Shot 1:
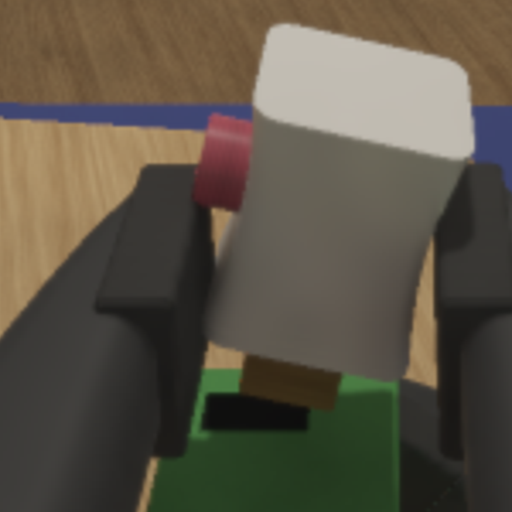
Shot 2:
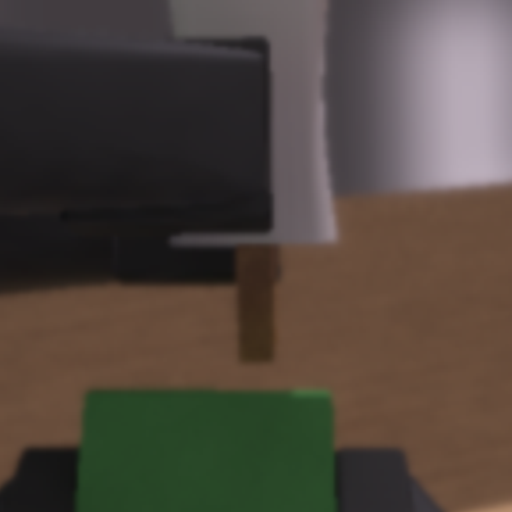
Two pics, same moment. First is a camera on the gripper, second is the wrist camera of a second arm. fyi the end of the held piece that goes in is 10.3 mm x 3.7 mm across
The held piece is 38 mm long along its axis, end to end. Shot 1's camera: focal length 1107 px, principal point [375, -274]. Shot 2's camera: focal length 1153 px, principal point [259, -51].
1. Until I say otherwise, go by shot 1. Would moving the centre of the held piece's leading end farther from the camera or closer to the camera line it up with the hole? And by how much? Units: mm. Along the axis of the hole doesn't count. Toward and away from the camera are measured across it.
Farther, 2 mm
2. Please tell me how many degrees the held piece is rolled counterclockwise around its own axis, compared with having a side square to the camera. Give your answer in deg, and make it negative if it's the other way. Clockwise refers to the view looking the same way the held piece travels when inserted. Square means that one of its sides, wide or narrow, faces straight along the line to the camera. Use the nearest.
7
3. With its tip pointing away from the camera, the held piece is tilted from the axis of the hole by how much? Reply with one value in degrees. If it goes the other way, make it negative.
3
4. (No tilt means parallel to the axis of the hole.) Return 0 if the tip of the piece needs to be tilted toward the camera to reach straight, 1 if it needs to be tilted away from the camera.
0
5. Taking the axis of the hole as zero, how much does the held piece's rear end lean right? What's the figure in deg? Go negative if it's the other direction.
14
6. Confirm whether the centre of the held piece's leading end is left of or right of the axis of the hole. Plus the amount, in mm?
Right, 3 mm
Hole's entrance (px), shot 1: [256, 411]
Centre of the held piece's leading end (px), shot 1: [286, 388]
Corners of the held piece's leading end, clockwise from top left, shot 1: [244, 366], [332, 384], [330, 411], [239, 393]
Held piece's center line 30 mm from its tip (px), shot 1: [348, 154]
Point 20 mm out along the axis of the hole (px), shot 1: [247, 255]
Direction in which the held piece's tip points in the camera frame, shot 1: [-0.23, 0.94, 0.26]
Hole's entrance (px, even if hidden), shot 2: [270, 400]
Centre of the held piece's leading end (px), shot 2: [258, 355]
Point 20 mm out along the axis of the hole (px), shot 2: [270, 209]
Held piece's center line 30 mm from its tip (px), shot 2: [252, 64]
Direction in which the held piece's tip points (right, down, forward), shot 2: [0.02, 0.98, -0.18]
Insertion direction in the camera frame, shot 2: [-0.01, 0.91, -0.42]
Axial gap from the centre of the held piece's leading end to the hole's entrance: 4 mm
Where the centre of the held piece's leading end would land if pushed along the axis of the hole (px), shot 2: [257, 398]
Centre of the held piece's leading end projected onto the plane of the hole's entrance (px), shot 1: [288, 420]
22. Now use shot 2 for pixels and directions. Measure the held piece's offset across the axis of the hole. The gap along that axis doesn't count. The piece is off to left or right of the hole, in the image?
Left
